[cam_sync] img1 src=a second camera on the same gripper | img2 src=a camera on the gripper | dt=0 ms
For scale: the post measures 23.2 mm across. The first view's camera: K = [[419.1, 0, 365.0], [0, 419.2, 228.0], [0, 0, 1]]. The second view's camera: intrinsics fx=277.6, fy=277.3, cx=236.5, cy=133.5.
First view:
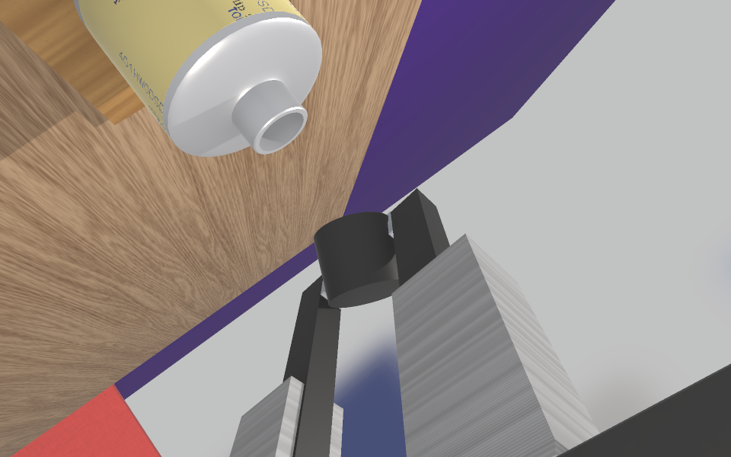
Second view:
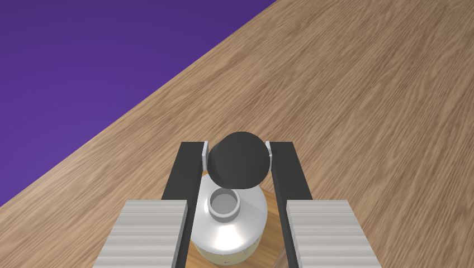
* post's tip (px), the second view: (223, 200)
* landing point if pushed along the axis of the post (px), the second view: (232, 190)

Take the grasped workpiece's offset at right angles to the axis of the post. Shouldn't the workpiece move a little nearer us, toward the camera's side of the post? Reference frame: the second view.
Yes

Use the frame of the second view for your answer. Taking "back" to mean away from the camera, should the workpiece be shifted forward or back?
forward
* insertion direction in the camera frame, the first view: [-0.63, -0.76, 0.15]

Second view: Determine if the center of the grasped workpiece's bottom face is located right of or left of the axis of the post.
right

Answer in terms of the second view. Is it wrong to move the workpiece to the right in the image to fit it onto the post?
Yes
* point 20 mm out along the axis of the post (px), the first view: (316, 174)

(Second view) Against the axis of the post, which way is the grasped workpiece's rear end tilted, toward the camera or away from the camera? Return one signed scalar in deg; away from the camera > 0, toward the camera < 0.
-22

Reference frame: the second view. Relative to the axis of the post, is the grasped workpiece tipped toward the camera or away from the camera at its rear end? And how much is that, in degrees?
toward, 22 degrees
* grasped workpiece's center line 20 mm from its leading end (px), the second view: (240, 160)

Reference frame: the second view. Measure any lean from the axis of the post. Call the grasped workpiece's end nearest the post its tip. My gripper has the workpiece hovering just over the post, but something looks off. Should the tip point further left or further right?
Further right.

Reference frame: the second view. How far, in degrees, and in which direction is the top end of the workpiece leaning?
14° to the right
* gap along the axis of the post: 41.7 mm
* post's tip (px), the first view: (282, 132)
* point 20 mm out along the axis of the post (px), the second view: (222, 190)
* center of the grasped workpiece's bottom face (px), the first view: (352, 229)
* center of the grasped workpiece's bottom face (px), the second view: (231, 164)
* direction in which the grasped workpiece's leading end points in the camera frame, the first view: [-0.26, -0.90, 0.36]
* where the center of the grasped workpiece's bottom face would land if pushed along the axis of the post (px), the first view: (283, 145)
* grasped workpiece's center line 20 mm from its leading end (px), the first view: (366, 282)
